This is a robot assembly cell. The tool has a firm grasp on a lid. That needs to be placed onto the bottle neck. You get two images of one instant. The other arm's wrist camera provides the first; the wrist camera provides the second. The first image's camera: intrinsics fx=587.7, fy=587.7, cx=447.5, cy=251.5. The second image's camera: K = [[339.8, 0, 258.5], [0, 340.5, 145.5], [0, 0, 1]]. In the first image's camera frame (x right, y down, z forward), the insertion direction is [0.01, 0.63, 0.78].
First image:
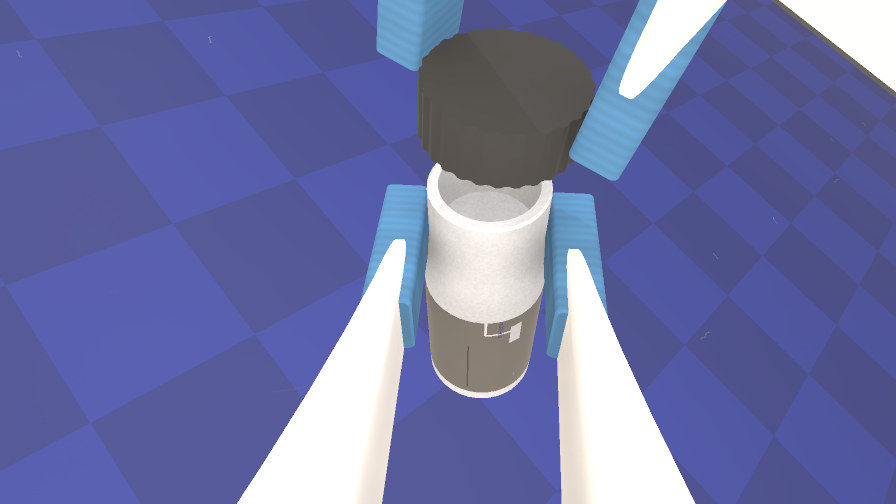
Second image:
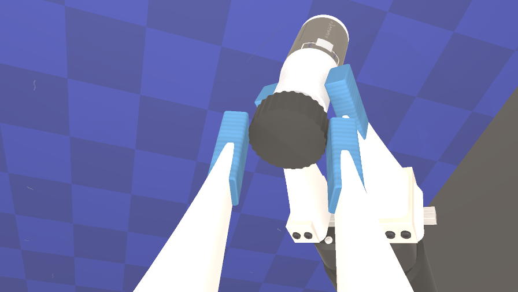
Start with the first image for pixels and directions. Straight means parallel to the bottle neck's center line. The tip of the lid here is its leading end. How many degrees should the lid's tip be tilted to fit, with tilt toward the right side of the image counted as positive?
4°

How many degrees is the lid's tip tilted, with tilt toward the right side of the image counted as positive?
-4°

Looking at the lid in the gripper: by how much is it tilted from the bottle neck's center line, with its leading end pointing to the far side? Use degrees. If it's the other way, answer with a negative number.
0

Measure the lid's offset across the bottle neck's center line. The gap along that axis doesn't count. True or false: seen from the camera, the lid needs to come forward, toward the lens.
True

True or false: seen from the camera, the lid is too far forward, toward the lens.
False
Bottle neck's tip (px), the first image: [489, 183]
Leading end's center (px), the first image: [499, 130]
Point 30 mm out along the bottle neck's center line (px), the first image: [496, 63]
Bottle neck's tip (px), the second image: [297, 110]
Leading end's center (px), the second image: [291, 122]
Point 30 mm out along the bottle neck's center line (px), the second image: [281, 153]
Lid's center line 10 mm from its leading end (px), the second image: [287, 137]
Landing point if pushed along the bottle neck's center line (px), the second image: [297, 105]
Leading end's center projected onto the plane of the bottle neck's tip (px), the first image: [496, 175]

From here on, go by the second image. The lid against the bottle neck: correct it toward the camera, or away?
away

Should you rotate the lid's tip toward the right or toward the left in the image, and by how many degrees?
Toward the right, 3°

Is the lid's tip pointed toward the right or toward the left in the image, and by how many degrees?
Toward the left, 3°
